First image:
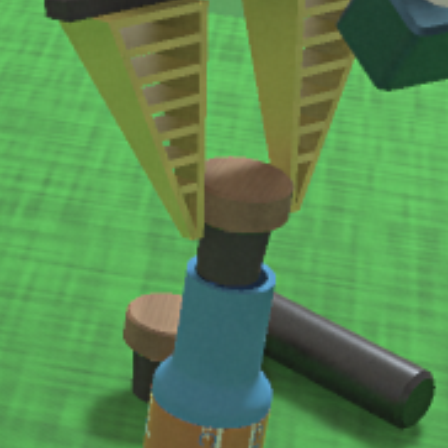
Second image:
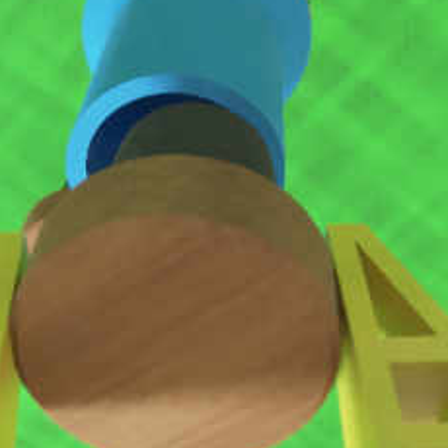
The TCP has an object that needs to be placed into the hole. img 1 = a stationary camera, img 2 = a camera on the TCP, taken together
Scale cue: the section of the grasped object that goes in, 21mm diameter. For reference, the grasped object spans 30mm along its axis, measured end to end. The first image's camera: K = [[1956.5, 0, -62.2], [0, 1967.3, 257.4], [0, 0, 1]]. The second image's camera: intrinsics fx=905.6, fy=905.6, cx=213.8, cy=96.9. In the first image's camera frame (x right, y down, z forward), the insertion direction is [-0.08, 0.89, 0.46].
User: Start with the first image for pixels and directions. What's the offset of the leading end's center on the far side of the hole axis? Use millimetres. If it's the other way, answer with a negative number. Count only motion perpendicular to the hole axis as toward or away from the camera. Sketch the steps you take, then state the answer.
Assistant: The first image: leading end at (227, 271), hole at (231, 272)
The second image: leading end at (194, 171), hole at (175, 172)
Let g be the gap along the axis, d the offset away from the first image's camera, and s the offset to the right in the first image
s ≈ -1.1 mm
In the first image it looks 0.2 mm out along the axis: 0.89 g + 0.45 d = 0.2
In the second image it looks 2.2 mm across the axis (right is positive): -0.51 d - 0.86 s = 2.2
Solving: g = 1.5 mm, d = -2.5 mm
Answer: -2.5
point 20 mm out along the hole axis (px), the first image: (241, 211)
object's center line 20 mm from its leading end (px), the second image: (182, 282)
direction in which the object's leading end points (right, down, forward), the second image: [0.04, -0.47, 0.88]
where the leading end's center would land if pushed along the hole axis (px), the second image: (195, 164)
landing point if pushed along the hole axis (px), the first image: (227, 275)
